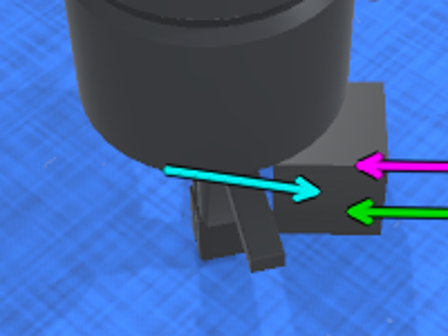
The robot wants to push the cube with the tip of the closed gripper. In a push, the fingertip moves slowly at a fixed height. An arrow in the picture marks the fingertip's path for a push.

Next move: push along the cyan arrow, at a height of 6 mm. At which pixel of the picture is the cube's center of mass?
(327, 158)

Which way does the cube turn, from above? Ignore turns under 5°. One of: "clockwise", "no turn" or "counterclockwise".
counterclockwise
